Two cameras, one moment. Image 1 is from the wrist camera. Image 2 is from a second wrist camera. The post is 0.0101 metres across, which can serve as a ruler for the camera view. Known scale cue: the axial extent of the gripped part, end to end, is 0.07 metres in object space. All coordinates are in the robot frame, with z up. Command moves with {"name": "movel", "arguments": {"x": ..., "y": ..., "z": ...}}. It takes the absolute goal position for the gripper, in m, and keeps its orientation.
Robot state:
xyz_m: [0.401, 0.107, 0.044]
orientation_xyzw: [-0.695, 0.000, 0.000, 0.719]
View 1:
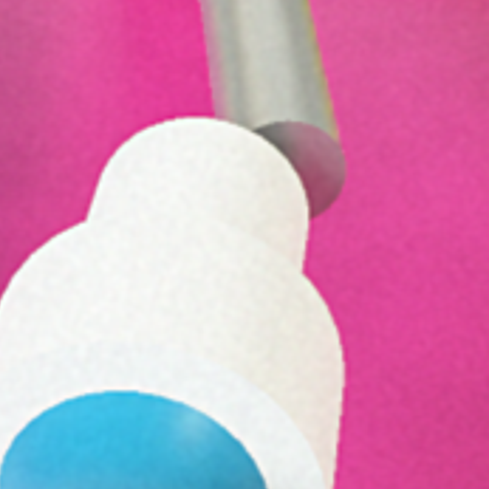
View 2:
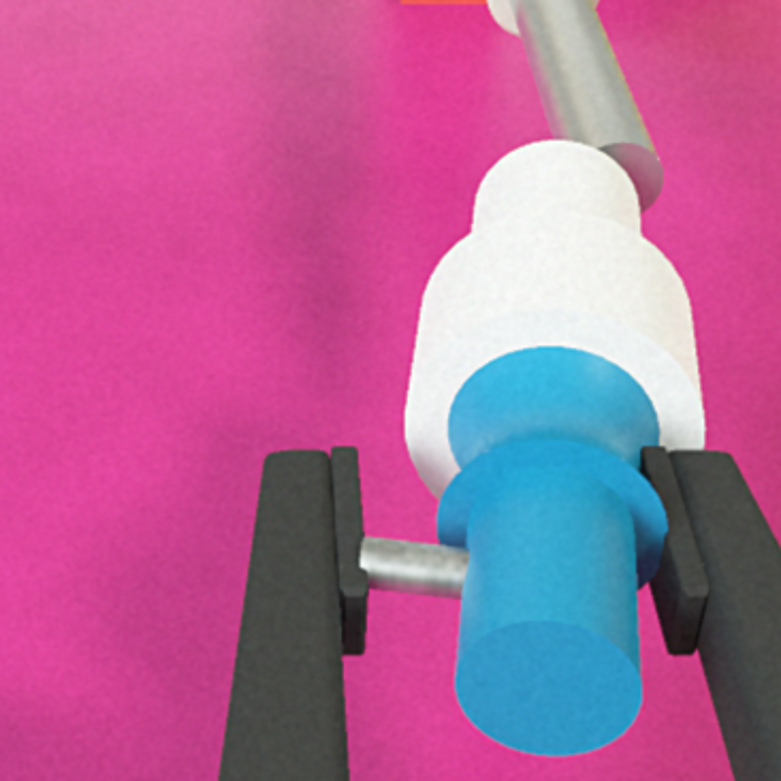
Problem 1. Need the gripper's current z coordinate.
0.044 m

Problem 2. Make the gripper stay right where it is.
{"name": "movel", "arguments": {"x": 0.401, "y": 0.107, "z": 0.044}}
